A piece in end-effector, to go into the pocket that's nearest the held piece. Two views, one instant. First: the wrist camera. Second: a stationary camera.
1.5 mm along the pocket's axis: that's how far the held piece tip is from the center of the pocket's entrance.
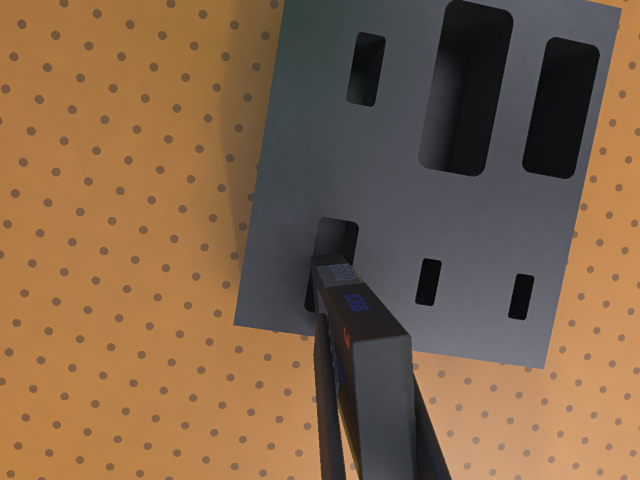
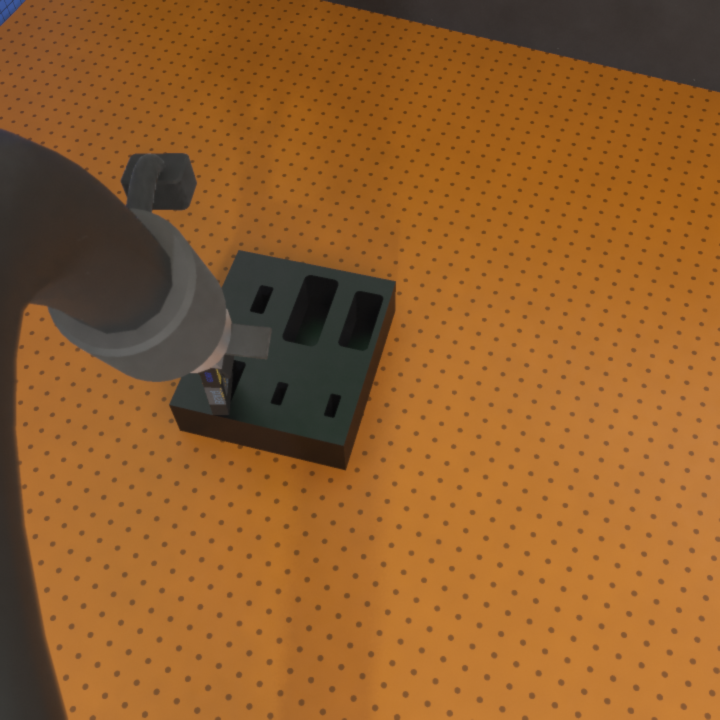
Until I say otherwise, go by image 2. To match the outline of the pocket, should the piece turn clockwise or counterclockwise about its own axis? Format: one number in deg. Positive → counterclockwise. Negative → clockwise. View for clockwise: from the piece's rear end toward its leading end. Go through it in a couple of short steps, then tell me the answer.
Across its leading end, its midline runs from [214, 393] to [231, 394]
Matched to the pocket, that would run from [215, 391] to [230, 395]
So it's rolled about 15° counterclockwise
Answer: -15
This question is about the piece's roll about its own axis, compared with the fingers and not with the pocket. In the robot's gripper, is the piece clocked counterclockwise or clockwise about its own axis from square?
counterclockwise
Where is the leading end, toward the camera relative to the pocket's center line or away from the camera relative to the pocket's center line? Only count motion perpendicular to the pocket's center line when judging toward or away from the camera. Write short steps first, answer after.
Leading end at [222, 393], pocket at [227, 381]
Gap along the axis ≈ 1.5 mm
Pushed straight in, it lands at [223, 394]
Its miss has a component of 11.4 px toward the camera
Scale that way ≈ 1.11 px/mm
Offset = 11.4 / 1.11 = 10.3 mm
Answer: toward
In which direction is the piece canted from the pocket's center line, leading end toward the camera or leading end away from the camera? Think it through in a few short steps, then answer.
Leading end at [222, 393]
30 mm back along its center line: [217, 375]
If it were straight, that would be at [216, 372]
The difference has a component of 2.7 px toward the camera
At about 1.16 px/mm, that's 2.7 / 1.16 = 2.3 mm
Its rear end leans asin(2.3 / 30) = 4° that way, so its leading end points away from the camera
Answer: away
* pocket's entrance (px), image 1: [331, 267]
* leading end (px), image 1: [329, 296]
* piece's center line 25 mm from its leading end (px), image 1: [339, 317]
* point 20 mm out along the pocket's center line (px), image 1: [337, 276]
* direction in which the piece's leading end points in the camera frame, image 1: [-0.12, -0.15, 0.98]
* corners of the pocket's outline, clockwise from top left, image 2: [226, 358], [246, 362], [229, 406], [207, 401]
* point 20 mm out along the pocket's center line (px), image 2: [223, 367]
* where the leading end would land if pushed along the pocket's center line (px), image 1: [328, 295]
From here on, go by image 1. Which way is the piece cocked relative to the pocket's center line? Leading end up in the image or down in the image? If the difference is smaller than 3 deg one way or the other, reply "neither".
up
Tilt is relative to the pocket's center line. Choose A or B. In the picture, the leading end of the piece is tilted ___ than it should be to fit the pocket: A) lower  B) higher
B
